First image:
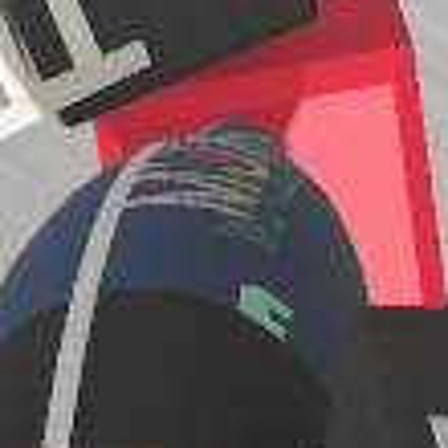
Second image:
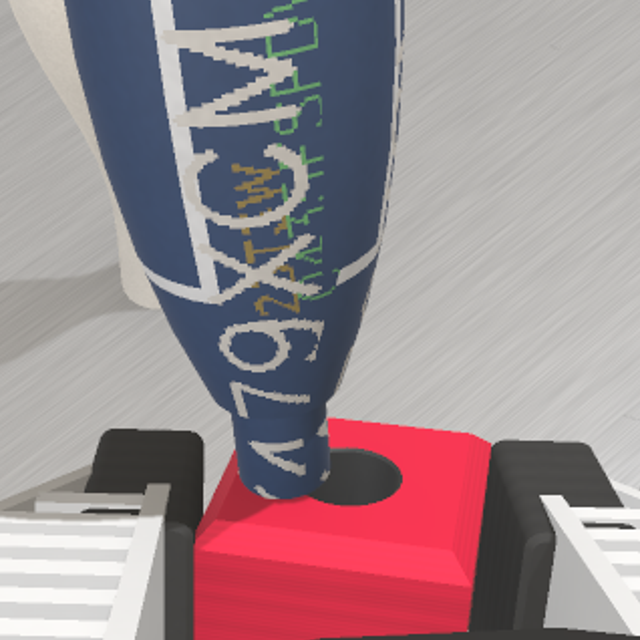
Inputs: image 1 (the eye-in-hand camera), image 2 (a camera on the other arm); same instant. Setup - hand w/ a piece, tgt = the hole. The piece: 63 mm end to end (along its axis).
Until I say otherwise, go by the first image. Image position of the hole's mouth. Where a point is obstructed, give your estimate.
x=271, y=233
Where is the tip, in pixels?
x=236, y=173
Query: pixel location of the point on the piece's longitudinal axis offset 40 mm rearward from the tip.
x=162, y=426
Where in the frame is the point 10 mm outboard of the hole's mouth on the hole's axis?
x=280, y=296
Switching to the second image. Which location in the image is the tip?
x=285, y=471
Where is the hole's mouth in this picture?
x=347, y=475
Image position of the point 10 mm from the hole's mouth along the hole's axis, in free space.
x=352, y=357
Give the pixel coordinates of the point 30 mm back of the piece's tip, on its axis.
x=243, y=80
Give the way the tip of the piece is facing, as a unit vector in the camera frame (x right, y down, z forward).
[0.10, 0.78, 0.62]
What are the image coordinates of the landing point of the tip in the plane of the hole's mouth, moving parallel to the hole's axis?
x=285, y=478
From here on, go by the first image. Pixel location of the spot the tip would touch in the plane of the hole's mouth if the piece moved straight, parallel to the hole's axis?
x=235, y=170
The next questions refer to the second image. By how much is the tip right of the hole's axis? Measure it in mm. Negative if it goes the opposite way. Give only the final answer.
-4.7
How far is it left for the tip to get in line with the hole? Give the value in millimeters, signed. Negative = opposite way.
-4.7
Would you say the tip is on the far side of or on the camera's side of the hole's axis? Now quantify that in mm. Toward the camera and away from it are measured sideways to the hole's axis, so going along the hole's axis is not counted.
Camera's side, 0.7 mm
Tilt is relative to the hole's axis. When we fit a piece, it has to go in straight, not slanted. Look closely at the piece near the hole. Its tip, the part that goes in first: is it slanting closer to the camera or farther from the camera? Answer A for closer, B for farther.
B
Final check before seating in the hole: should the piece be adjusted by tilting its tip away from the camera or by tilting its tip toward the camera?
It should be adjusted by tilting its tip 6° toward the camera.
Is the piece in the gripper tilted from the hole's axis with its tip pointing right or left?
Right
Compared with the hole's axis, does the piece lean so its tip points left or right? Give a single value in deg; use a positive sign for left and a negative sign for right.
-5
